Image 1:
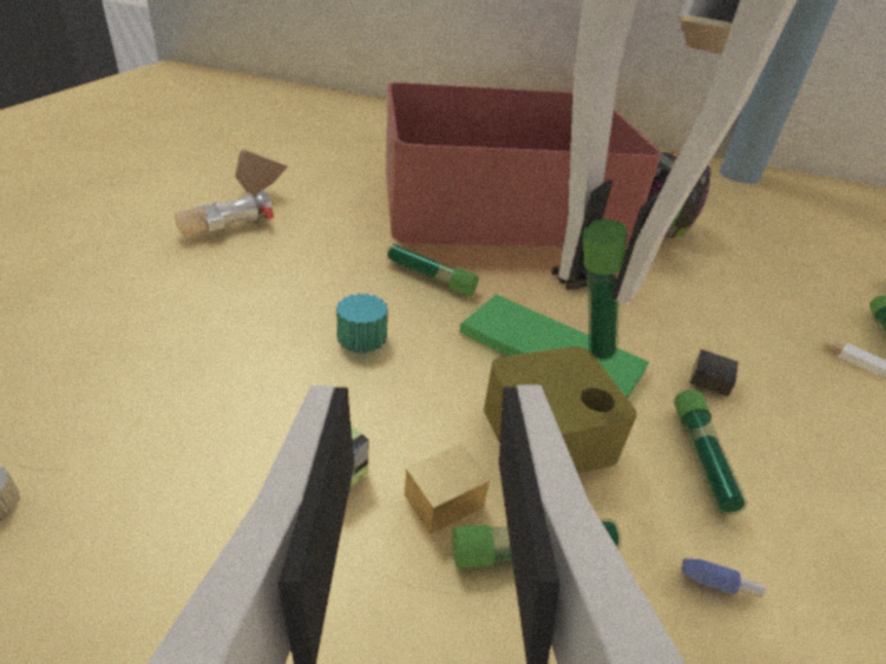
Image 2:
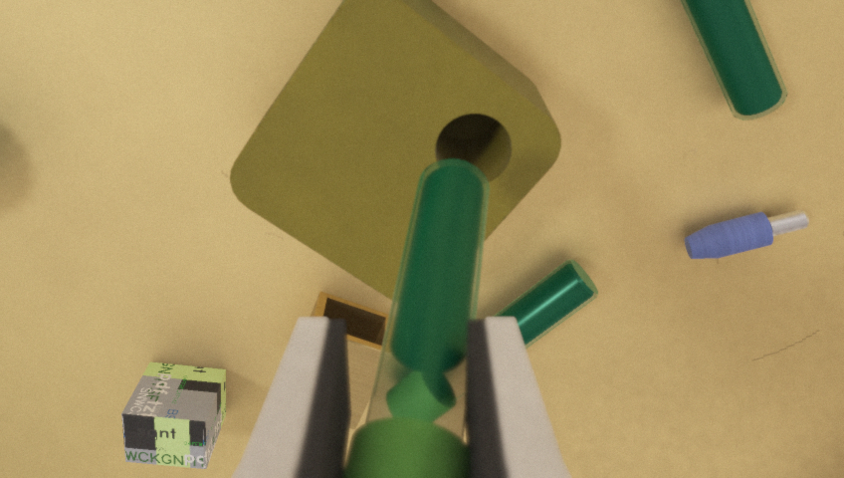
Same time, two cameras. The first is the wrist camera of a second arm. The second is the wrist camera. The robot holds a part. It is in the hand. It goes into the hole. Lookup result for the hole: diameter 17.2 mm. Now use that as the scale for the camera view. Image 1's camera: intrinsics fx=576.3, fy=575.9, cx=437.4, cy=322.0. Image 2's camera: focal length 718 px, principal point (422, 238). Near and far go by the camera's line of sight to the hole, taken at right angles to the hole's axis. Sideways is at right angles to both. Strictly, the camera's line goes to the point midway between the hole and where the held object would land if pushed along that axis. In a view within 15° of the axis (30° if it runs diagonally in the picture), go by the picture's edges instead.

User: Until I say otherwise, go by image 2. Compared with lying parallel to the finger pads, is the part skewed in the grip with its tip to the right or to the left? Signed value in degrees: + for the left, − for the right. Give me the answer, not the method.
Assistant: -8

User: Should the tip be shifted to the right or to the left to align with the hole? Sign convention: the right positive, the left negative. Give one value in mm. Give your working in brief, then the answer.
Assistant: Tip at (454, 184), hole at (473, 150)
Gap along the axis ≈ 26.1 mm
Pushed straight in, it lands at (449, 138)
Its miss has a component of 22.0 px to the left
Scale that way ≈ 4.49 px/mm
Offset = 22.0 / 4.49 = 4.9 mm
Answer: 4.9

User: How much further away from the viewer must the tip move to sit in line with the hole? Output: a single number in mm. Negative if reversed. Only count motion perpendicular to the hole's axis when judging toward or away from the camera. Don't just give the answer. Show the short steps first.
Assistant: Image 2: tip at (454, 184), hole at (473, 150)
Image 1: tip at (603, 351), hole at (597, 399)
Let g be the gap along the axis, d the offset away from image 2's camera, and s the offset to the right in image 2
s ≈ -4.9 mm
In image 2 it looks 5.6 mm out along the axis: 0.35 g + 0.94 d + 0.04 s = 5.6
In image 1 it looks 22.2 mm out along the axis: 0.76 g - 0.65 d - 0.02 s = 22.2
Solving: g = 26.1 mm, d = -3.5 mm
Answer: 3.5

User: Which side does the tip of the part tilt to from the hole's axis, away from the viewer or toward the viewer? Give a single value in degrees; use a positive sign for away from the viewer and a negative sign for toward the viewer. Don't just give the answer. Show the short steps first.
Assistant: Tip at (454, 184)
50 mm back along its center line: (417, 409)
If it were straight, that would be at (469, 337)
The difference has a component of 75.9 px away from the viewer
At about 6.02 px/mm, that's 75.9 / 6.02 = 12.6 mm
Its rear end leans asin(12.6 / 50) = 15° that way, so its tip points toward the viewer
Answer: -15

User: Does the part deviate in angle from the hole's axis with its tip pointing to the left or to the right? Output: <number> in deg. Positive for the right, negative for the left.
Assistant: 10

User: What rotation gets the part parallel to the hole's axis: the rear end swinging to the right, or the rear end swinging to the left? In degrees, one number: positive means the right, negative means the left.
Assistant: 10
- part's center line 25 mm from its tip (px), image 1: (603, 315)
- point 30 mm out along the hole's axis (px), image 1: (613, 353)
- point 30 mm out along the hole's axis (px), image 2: (483, 206)
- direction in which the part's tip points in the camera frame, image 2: [0.13, -0.68, 0.72]
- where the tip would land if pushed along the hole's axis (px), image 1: (589, 391)

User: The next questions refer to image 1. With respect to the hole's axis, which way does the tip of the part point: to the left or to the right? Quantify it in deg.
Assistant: 11° right

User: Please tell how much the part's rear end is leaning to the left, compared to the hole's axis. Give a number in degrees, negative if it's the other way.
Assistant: 11
